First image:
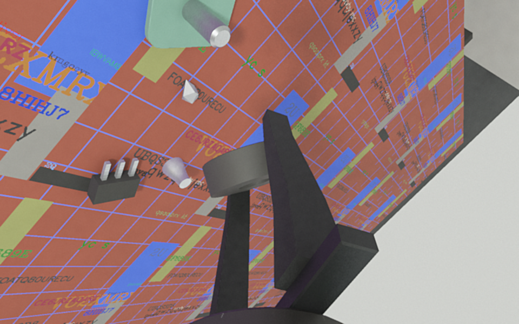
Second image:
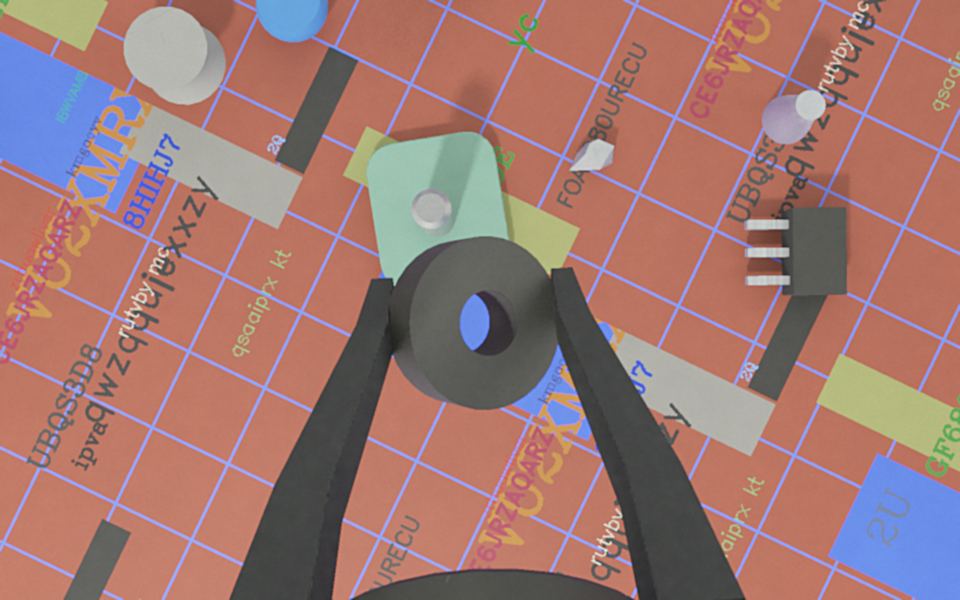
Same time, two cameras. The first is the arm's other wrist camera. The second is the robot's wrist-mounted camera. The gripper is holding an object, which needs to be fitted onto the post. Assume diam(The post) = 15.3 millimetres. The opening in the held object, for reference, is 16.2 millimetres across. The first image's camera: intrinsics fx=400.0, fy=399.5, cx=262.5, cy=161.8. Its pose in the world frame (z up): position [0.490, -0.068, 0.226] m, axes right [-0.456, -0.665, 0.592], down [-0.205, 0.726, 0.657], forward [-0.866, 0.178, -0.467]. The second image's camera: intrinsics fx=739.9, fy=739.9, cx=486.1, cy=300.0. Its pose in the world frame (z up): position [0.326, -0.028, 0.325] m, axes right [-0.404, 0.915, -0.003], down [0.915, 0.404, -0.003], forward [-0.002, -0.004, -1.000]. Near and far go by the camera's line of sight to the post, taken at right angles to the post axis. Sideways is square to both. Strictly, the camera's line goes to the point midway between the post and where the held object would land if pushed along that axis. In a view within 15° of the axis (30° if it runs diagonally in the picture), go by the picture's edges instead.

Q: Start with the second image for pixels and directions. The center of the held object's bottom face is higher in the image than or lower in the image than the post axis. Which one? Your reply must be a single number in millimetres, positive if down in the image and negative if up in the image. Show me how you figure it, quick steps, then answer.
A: Leading end at x=462, y=321, post at x=430, y=208
Gap along the axis ≈ 87.8 mm
Pushed straight on, it lands at x=470, y=315
Its miss has a component of 107.8 px down in the image
Scale that way ≈ 2.64 px/mm
Offset = 107.8 / 2.64 = 40.8 mm
Answer: 40.8
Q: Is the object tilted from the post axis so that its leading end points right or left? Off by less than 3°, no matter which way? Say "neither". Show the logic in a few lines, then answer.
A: Leading end at x=462, y=321
10 mm back along its center line: x=481, y=322
If it were straight, that would be at x=460, y=323
The difference has a component of 20.2 px right
At about 4.04 px/mm, that's 20.2 / 4.04 = 5.0 mm
Its rear end leans asin(5.0 / 10) = 30° that way, so its leading end points left
Answer: left
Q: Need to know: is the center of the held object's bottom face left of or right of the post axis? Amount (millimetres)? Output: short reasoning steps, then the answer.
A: Leading end at x=462, y=321, post at x=430, y=208
Gap along the axis ≈ 87.8 mm
Pushed straight on, it lands at x=470, y=315
Its miss has a component of 39.9 px right
Scale that way ≈ 2.64 px/mm
Offset = 39.9 / 2.64 = 15.1 mm
Answer: right, 15.1 mm
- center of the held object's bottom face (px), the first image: x=246, y=154
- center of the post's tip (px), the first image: x=222, y=38
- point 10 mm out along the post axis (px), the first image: x=231, y=47
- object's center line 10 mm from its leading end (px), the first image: x=252, y=175
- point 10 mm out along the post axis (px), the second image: x=428, y=204
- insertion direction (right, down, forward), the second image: [0.00, 0.00, 1.00]
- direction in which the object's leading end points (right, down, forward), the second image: [-0.50, 0.01, 0.87]
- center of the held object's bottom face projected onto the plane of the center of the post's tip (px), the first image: x=157, y=54
